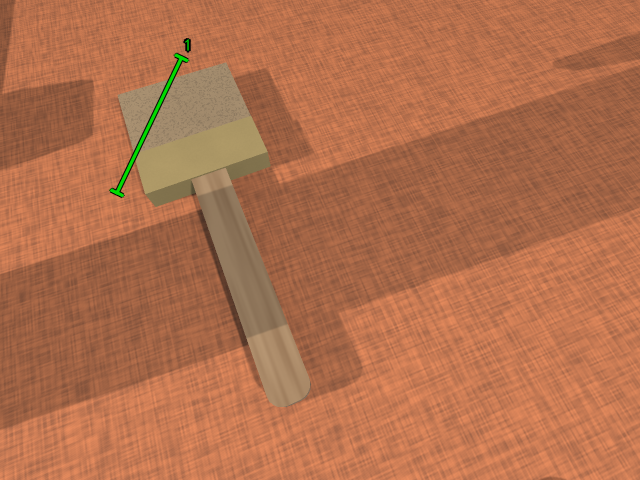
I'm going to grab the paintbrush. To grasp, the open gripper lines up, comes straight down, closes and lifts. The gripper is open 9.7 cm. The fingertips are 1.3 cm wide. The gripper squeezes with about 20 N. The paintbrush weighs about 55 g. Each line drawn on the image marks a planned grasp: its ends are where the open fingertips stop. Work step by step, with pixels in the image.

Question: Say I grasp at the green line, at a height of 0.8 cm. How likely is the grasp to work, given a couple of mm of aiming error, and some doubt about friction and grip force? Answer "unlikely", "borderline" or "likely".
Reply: Open fingertips: [116, 192] and [181, 57]
Way in: clear.
The fingers overlap it by 0.5 cm from their tips.
They meet a corner or a slope.
That's too steep for friction to hold.
Answer: unlikely
